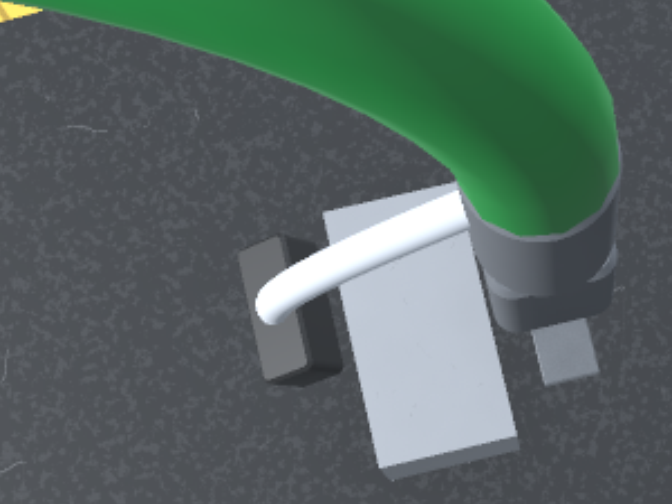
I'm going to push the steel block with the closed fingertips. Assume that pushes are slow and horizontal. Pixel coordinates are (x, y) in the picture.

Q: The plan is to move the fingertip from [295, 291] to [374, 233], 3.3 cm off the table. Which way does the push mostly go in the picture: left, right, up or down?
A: right

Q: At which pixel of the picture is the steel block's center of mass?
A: [423, 333]

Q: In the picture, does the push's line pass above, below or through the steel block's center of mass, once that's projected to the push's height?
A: Above it

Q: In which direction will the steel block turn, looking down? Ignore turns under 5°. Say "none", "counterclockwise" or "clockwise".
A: clockwise
